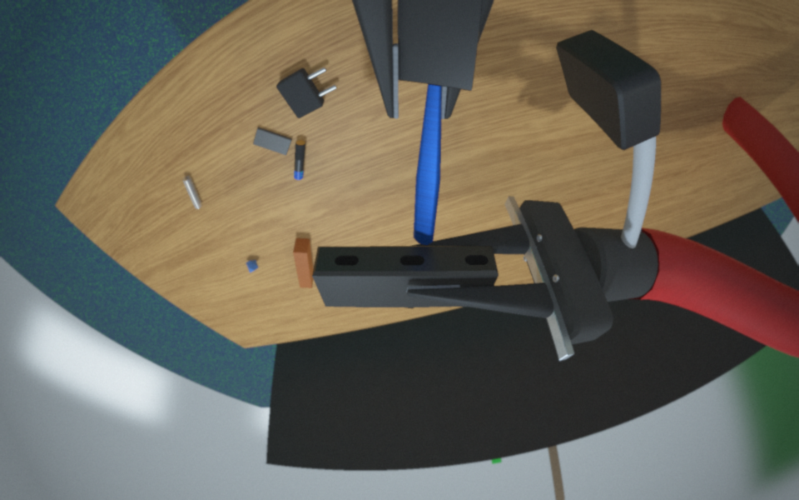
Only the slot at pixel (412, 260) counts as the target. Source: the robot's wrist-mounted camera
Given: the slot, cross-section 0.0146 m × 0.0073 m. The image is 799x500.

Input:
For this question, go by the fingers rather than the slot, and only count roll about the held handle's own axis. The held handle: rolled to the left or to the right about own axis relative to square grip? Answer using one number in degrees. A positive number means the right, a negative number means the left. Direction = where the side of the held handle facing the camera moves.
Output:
-18
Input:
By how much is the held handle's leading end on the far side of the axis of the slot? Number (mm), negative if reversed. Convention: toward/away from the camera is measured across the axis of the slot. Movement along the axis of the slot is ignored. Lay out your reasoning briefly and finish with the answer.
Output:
Leading end at (422, 242), slot at (412, 260)
Gap along the axis ≈ 0.2 mm
Pushed straight in, it lands at (422, 242)
Its miss has a component of 18.7 px further from the camera
Scale that way ≈ 1.32 px/mm
Offset = 18.7 / 1.32 = 14.2 mm
Answer: 14.2
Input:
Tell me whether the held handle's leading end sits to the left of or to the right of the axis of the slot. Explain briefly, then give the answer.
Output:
Leading end at (422, 242), slot at (412, 260)
Gap along the axis ≈ 0.2 mm
Pushed straight in, it lands at (422, 242)
Its miss has a component of 9.4 px to the right
Scale that way ≈ 1.66 px/mm
Offset = 9.4 / 1.66 = 5.7 mm
Answer: right
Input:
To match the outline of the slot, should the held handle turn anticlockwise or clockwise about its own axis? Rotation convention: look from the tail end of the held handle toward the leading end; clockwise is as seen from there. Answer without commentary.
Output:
anticlockwise
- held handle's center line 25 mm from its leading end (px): (425, 213)
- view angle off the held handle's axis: 39 deg
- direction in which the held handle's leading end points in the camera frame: [0.00, 0.61, 0.79]
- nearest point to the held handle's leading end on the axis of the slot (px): (412, 260)
